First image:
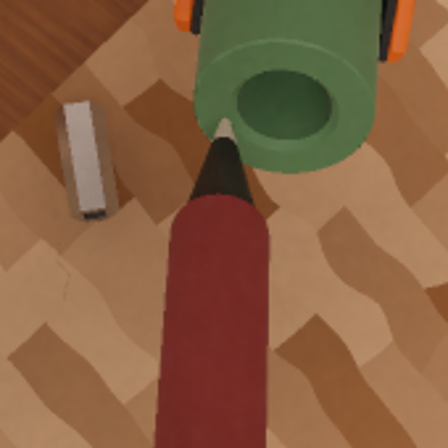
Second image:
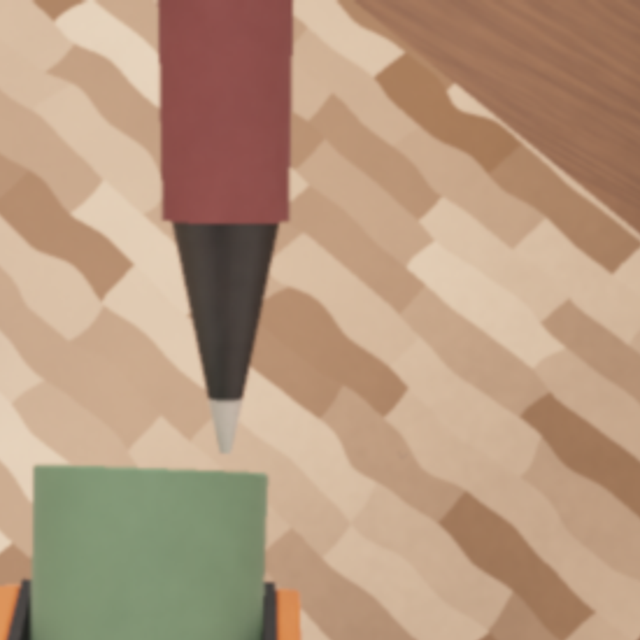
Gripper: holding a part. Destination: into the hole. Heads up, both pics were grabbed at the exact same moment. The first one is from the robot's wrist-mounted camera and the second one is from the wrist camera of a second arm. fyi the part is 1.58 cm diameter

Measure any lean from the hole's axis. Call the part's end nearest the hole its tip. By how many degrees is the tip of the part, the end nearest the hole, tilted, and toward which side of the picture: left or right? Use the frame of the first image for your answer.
2.3° to the left
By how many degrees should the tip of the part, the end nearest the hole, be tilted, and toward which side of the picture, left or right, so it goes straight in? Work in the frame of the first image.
2.3° to the right
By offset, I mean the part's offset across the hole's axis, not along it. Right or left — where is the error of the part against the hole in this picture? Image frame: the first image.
Left
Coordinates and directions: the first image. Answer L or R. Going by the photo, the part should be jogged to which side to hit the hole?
R
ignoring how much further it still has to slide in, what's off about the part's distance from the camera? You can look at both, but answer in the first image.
it's too far
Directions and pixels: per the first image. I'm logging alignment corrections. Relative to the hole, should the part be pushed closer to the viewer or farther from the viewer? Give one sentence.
It should be pushed closer to the viewer.
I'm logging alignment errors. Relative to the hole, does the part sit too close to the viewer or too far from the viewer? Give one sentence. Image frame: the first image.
It sits too far from the viewer.
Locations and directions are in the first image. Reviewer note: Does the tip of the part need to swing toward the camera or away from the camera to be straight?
The tip needs to swing 14.9° toward the camera.
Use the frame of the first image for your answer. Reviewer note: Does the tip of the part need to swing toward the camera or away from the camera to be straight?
The tip needs to swing 14.9° toward the camera.
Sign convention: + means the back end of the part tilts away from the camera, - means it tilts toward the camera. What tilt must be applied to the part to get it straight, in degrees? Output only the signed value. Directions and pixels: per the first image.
+14.9
